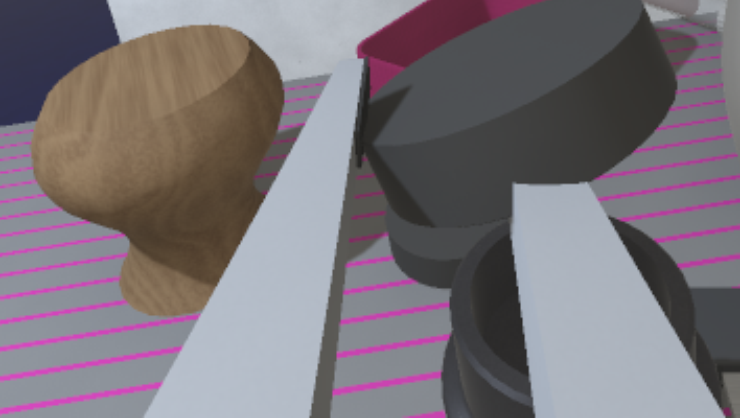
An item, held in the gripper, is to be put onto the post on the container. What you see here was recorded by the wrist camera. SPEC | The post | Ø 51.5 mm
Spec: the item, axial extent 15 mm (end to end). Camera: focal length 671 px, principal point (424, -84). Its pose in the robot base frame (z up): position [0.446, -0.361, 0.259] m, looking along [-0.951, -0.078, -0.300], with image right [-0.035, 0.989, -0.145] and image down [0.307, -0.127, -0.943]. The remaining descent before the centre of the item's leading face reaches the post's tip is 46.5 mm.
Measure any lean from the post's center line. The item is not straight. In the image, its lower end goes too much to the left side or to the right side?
right

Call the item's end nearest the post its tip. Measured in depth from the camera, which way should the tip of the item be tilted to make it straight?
Away from the camera

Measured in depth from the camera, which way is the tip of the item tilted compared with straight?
Toward the camera

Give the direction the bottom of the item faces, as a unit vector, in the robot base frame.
[0.22, 0.30, -0.93]

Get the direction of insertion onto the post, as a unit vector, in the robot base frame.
[0.00, 0.00, -1.00]

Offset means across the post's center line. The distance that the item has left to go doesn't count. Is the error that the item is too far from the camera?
No

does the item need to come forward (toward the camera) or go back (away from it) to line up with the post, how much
back, 6.4 mm

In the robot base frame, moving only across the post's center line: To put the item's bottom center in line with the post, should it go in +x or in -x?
-x

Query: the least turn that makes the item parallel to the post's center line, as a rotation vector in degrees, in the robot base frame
[-18, 13, 0]

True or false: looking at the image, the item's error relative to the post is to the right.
False

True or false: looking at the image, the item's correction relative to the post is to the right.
True

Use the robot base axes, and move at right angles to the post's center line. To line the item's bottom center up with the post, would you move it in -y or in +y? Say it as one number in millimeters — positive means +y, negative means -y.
4.7

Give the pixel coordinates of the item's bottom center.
(527, 128)

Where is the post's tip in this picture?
(566, 291)

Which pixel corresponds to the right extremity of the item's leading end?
(672, 70)

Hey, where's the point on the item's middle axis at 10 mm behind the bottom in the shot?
(504, 80)

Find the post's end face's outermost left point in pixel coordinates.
(453, 295)

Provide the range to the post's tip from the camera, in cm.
16.9 cm

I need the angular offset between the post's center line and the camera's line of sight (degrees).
43 deg

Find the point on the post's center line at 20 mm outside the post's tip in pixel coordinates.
(559, 216)

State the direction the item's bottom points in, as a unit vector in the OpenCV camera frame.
[0.43, 0.90, 0.05]

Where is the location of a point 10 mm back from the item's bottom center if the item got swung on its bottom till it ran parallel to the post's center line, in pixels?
(521, 81)

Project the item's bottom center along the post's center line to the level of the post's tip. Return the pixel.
(549, 318)
